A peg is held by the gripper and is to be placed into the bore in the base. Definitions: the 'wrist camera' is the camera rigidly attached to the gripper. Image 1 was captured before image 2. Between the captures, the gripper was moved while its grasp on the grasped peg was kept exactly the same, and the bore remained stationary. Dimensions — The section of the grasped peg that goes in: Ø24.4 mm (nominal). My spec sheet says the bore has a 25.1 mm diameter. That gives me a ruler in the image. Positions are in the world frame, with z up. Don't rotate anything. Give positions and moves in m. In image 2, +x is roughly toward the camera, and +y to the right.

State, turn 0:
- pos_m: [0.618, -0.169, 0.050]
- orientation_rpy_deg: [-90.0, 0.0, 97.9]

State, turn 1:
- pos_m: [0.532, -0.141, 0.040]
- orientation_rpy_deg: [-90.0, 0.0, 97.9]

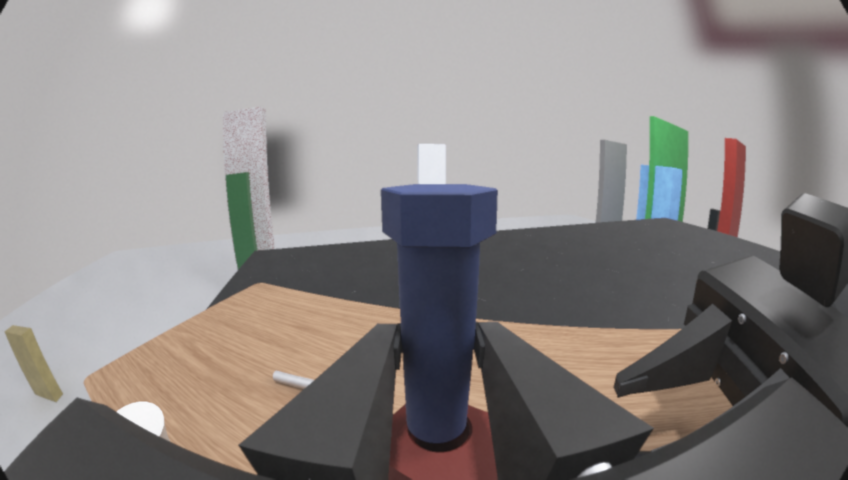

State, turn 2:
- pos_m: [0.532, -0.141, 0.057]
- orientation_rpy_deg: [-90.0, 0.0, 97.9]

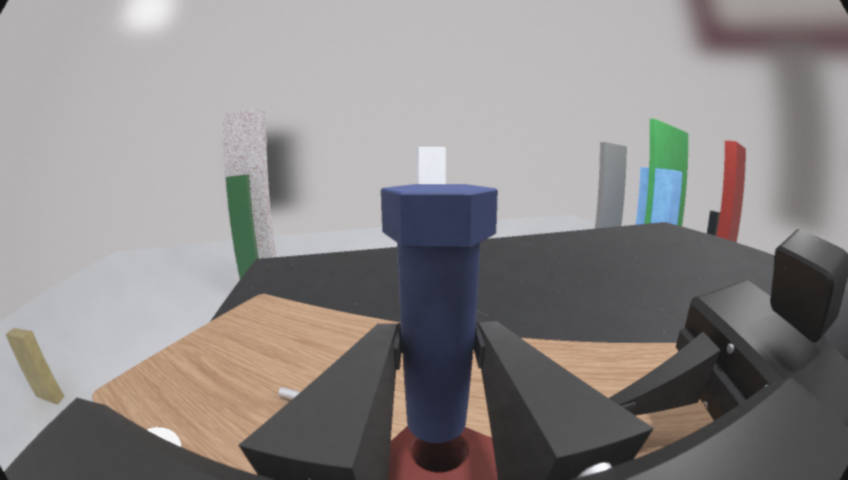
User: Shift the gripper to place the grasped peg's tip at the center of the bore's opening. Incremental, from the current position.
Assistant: [0.000, 0.002, -0.019]
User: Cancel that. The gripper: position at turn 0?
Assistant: [0.618, -0.169, 0.050]
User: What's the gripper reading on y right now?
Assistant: -0.141 m
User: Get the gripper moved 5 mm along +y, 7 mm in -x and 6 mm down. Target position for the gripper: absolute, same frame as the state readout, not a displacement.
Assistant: [0.525, -0.136, 0.051]
